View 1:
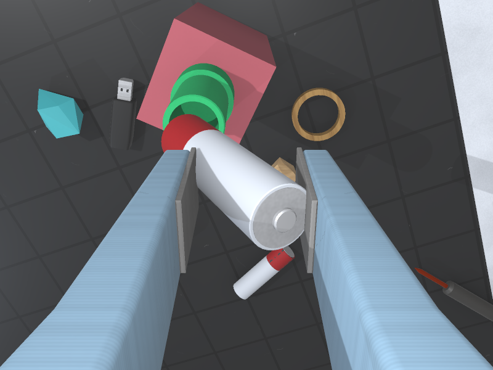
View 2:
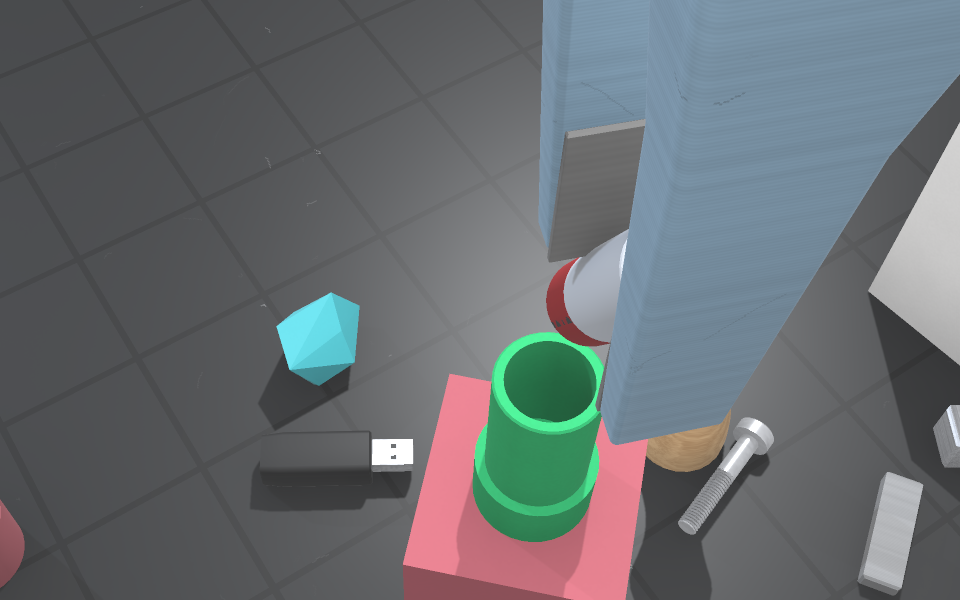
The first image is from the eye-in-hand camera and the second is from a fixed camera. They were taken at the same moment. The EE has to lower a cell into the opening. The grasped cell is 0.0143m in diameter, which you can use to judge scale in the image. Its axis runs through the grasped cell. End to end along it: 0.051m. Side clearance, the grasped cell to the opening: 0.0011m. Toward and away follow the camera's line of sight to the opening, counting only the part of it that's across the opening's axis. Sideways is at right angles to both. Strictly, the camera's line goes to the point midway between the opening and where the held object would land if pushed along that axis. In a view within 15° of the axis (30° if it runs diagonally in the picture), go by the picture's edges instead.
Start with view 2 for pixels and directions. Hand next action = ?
Tilt the cell's tail end 10.6° left and 26.5° away from the camera, pivoting on its tip. Move the cell 4.1 mm left and 1.3 mm towards the camera. Then push it straight in.

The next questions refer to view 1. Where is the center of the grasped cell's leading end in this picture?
(185, 138)

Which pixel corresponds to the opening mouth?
(193, 125)

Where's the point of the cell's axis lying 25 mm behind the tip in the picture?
(225, 171)

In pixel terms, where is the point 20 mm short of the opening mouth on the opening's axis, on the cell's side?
(186, 146)

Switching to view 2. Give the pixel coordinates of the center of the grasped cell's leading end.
(589, 302)

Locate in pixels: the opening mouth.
(550, 381)

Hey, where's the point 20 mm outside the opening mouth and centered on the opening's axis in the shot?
(560, 321)

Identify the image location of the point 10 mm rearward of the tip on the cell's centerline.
(603, 296)

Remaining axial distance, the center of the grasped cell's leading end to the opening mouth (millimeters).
25.2 mm

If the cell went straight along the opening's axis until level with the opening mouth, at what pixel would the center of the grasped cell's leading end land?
(574, 378)

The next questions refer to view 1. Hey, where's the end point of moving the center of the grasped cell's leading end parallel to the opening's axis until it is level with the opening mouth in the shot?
(194, 113)

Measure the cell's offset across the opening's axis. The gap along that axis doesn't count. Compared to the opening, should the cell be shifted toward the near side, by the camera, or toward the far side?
Toward the far side, 4.1 mm.

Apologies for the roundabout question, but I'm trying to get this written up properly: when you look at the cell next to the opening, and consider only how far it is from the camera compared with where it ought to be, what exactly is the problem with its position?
It's too close to the camera
